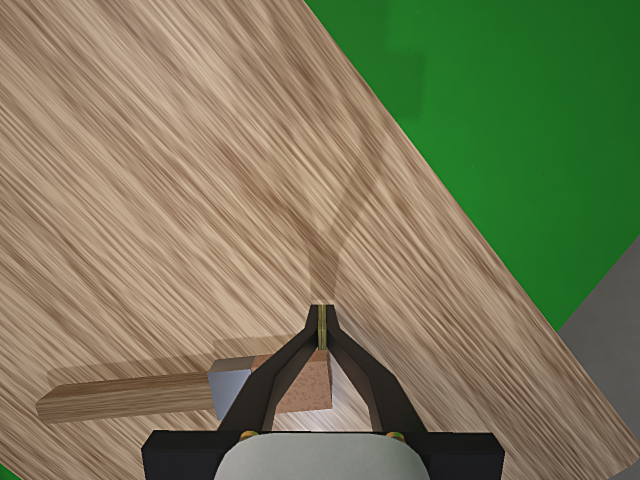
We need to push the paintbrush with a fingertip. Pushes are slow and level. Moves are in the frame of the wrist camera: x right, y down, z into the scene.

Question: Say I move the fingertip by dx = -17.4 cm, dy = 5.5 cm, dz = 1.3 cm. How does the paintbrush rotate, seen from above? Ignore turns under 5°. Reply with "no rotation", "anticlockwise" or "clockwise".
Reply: no rotation

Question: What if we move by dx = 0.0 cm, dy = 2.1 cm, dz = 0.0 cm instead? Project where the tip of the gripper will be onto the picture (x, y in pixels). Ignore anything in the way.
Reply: (322, 349)
